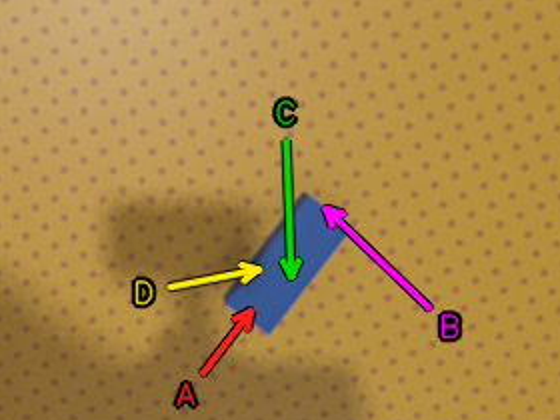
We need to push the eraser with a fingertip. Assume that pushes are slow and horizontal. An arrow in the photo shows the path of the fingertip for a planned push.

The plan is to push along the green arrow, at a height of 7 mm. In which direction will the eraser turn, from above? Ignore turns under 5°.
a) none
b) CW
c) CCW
b
